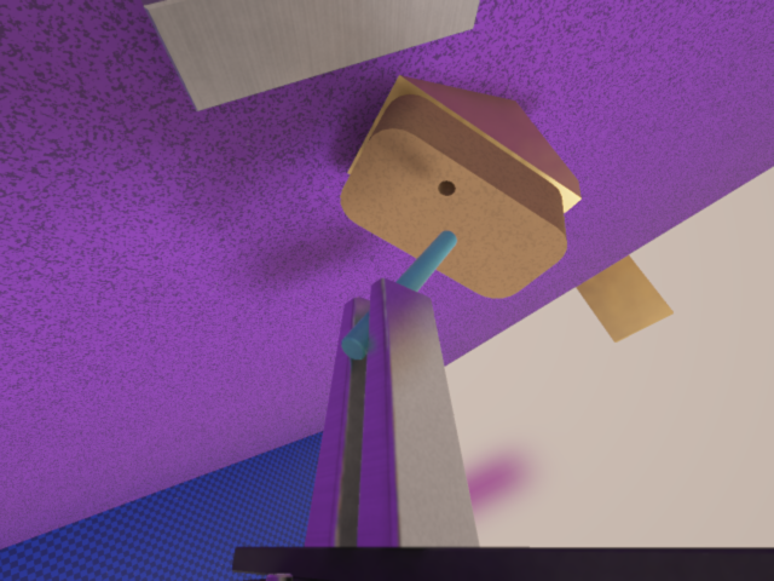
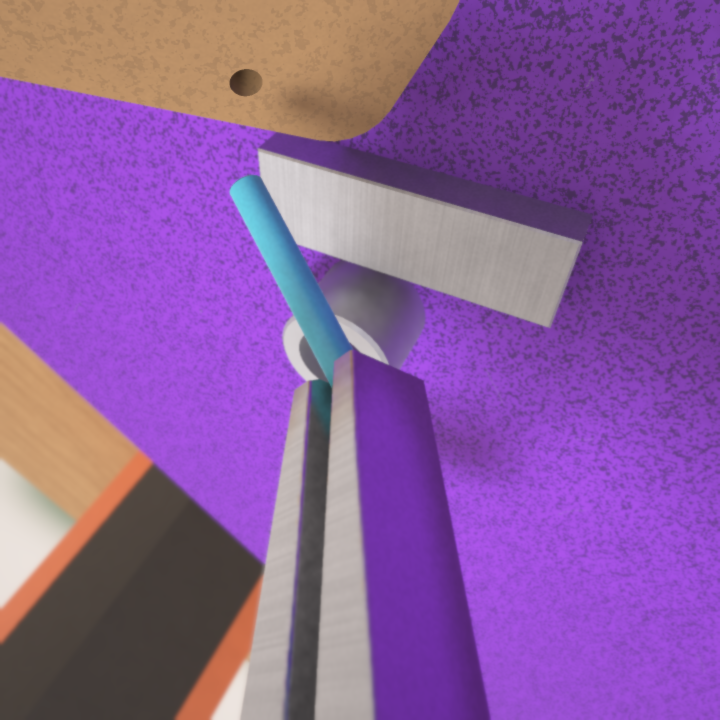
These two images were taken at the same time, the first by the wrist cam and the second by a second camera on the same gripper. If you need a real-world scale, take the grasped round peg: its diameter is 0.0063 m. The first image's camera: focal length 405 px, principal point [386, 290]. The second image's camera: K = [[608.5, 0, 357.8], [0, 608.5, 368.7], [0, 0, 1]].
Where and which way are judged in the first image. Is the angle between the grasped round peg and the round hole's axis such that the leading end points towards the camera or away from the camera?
Away
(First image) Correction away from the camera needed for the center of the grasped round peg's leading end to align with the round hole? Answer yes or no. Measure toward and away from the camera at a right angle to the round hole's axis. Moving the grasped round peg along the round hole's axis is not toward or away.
No
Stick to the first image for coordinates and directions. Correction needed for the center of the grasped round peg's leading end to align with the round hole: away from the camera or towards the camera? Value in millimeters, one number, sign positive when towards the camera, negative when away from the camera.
1.9
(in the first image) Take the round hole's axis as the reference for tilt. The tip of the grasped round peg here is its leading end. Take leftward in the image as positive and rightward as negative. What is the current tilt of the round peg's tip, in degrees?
-16°
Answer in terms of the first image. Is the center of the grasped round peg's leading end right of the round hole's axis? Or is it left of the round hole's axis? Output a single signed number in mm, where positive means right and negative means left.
4.3
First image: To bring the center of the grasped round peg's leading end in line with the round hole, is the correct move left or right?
Left
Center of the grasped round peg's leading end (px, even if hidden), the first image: [448, 238]
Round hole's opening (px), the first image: [446, 188]
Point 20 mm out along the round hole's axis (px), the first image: [439, 220]
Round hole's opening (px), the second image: [246, 82]
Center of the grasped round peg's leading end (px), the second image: [244, 184]
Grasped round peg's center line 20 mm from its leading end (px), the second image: [295, 279]
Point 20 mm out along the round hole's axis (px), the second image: [263, 162]
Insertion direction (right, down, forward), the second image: [-0.23, -0.91, 0.36]
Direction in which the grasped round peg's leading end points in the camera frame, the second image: [-0.47, -0.87, 0.14]
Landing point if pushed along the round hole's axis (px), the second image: [223, 77]
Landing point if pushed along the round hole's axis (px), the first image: [457, 194]
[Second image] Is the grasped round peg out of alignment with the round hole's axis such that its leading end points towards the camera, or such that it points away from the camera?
Towards
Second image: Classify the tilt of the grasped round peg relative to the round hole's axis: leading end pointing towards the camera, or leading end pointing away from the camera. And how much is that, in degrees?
Towards, 11°
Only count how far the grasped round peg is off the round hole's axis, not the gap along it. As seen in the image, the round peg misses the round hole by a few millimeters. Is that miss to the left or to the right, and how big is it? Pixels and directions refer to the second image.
To the left, 4.2 mm
